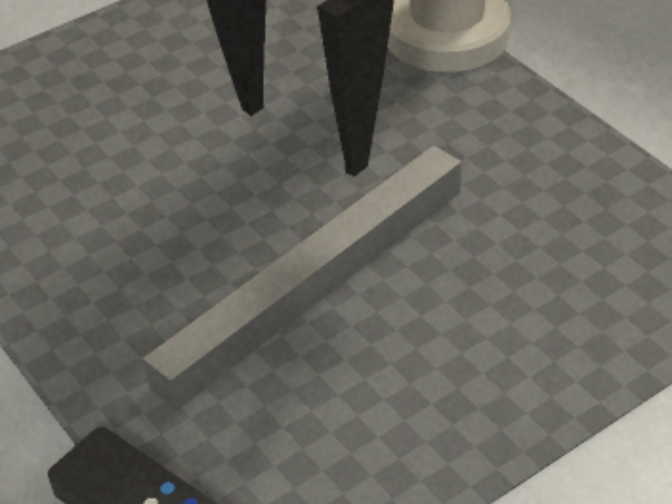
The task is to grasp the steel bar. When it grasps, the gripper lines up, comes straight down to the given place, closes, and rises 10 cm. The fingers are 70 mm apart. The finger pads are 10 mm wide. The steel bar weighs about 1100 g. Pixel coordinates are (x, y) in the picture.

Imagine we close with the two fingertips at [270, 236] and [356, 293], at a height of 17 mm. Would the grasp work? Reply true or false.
true
